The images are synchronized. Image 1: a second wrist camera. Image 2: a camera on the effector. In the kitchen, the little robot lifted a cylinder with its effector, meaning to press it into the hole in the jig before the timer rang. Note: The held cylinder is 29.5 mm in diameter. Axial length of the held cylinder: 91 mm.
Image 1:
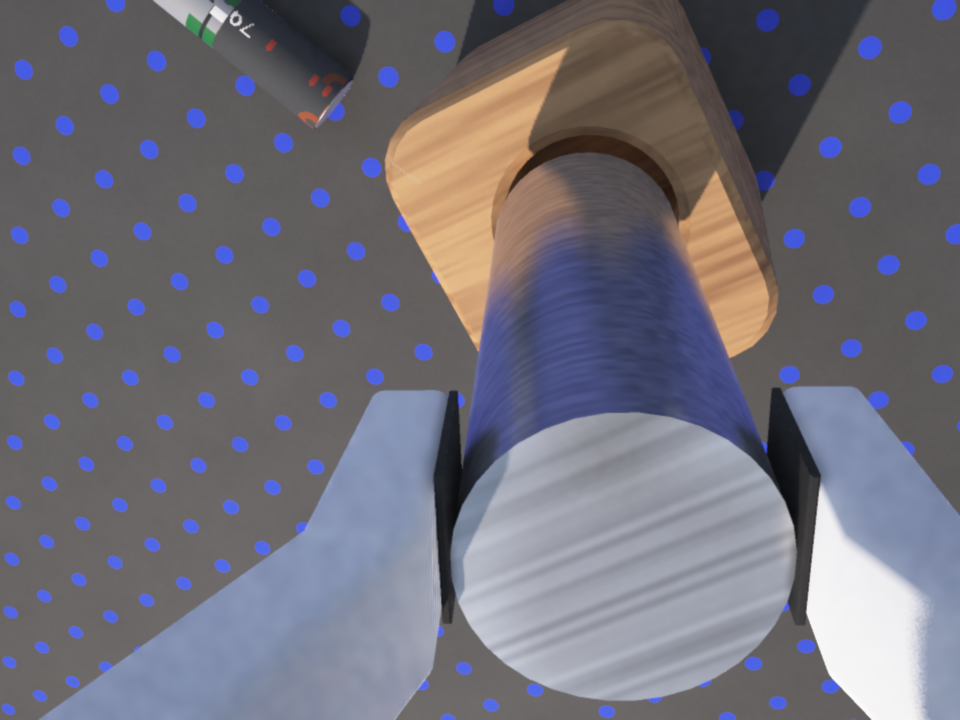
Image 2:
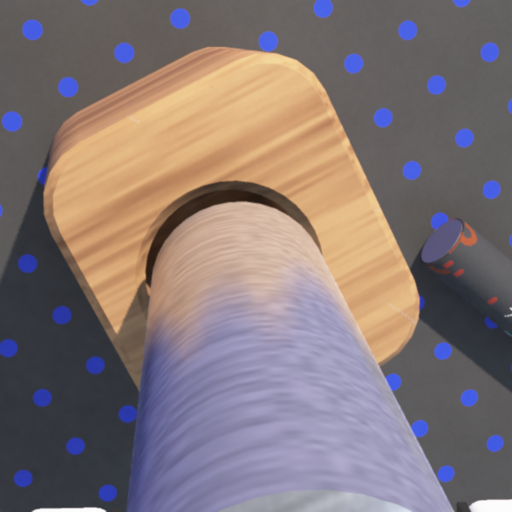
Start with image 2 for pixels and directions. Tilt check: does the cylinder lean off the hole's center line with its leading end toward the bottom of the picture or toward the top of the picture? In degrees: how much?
up, 2°
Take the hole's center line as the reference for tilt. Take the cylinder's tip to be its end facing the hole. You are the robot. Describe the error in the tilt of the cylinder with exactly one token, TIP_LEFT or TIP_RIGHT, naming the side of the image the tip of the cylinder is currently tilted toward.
TIP_RIGHT
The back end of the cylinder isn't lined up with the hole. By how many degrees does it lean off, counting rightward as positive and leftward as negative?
-7°
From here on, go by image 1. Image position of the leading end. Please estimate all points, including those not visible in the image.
(585, 242)
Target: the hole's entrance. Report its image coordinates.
(589, 225)
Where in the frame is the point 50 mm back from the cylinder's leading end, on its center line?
(599, 369)
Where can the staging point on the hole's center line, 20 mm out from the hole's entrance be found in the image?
(578, 268)
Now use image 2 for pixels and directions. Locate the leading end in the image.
(238, 287)
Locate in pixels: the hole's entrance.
(230, 275)
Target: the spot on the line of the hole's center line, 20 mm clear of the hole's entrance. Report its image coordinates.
(252, 308)
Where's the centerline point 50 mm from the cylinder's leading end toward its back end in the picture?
(263, 422)
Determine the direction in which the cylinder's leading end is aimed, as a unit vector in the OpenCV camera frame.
[0.00, -0.22, 0.98]
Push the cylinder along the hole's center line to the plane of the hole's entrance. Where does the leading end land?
(230, 274)
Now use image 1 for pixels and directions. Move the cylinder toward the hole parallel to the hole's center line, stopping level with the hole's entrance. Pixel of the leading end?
(589, 225)
